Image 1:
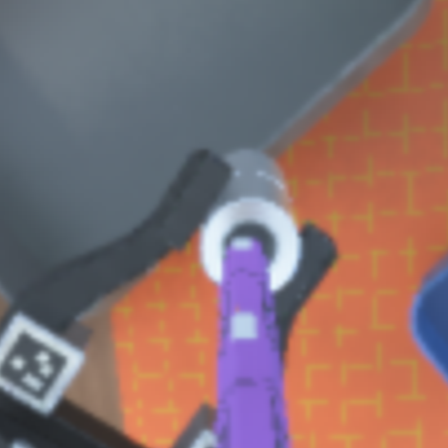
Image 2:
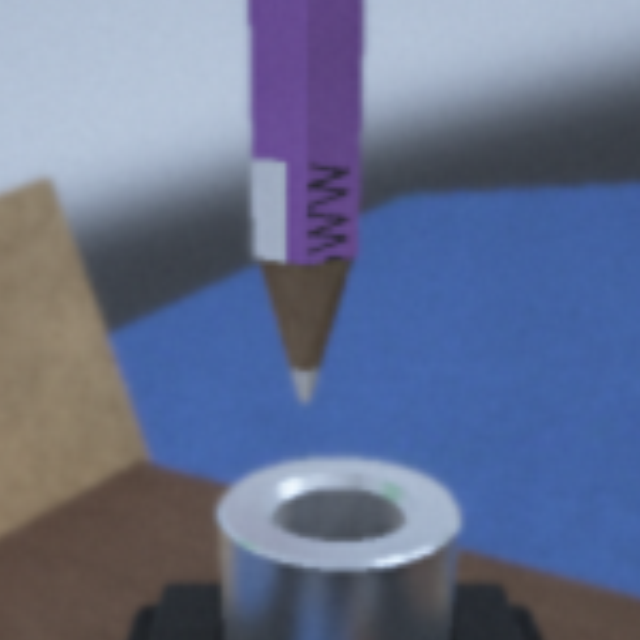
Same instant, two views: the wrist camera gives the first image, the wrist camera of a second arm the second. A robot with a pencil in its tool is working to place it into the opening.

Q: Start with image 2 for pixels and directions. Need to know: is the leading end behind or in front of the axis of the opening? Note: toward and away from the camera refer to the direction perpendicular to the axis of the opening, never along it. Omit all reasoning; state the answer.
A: behind
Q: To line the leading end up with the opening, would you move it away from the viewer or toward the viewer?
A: toward
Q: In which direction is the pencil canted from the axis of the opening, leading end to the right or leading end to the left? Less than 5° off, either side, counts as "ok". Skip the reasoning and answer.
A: ok
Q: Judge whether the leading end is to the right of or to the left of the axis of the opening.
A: left
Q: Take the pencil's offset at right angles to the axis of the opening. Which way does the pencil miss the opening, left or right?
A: left
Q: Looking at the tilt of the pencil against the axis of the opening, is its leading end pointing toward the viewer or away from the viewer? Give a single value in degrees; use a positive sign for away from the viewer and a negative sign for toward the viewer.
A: 0
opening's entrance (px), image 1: (250, 250)
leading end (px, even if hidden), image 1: (244, 245)
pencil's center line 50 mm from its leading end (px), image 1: (247, 321)
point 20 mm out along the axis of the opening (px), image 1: (252, 275)
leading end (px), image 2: (305, 400)
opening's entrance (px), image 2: (339, 505)
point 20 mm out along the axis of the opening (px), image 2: (344, 259)
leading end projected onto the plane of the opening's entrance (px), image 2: (304, 496)
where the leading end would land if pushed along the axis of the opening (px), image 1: (243, 235)
